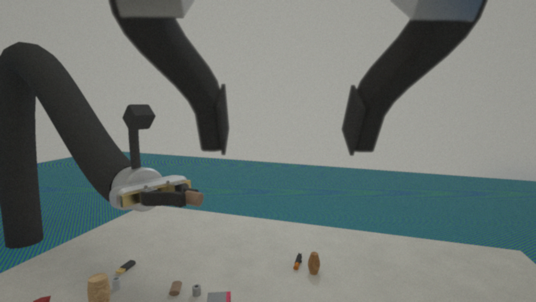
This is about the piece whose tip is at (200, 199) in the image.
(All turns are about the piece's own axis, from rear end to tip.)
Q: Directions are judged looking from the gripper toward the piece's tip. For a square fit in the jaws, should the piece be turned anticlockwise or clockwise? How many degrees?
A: Clockwise, 26.5°
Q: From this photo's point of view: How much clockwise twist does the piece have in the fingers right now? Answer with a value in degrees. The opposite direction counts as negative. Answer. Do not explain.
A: 26.5
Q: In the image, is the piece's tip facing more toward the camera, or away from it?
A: Toward
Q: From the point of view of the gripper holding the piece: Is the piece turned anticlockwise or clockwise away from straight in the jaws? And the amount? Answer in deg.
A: Anticlockwise, 26.5°
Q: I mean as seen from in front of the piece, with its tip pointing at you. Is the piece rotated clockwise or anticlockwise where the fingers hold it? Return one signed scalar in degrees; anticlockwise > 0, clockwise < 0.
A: -26.5
